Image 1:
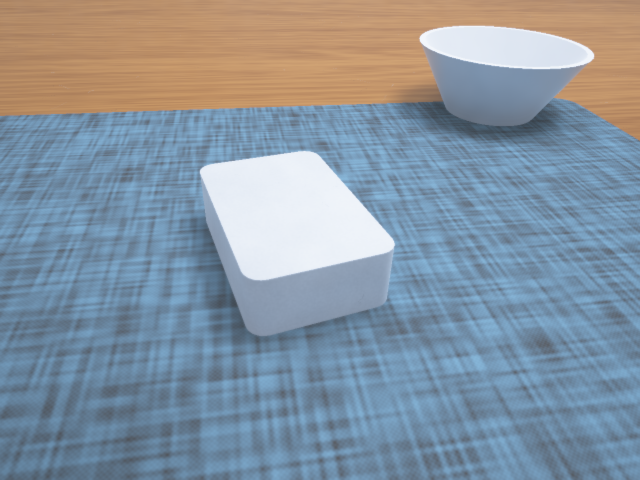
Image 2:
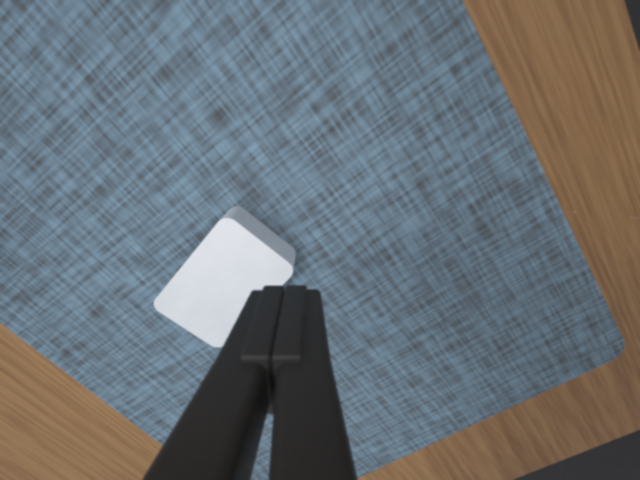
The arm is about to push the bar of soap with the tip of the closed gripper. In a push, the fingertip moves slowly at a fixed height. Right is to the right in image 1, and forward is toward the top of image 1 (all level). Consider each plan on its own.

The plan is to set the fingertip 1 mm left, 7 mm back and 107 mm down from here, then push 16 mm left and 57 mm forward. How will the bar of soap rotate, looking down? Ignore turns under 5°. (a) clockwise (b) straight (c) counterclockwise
b

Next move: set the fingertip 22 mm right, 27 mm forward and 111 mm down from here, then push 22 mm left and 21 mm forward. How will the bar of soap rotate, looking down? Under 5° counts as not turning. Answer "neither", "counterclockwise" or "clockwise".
neither

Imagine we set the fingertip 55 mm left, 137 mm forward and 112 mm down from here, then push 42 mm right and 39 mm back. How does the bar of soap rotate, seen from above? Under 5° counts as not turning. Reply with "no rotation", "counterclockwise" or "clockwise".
clockwise

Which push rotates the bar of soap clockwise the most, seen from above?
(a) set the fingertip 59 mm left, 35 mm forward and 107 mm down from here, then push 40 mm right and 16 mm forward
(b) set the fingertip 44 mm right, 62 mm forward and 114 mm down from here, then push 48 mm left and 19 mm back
(b)

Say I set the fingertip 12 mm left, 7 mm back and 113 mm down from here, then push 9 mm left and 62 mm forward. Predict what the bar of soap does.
It slides along with almost no turn.
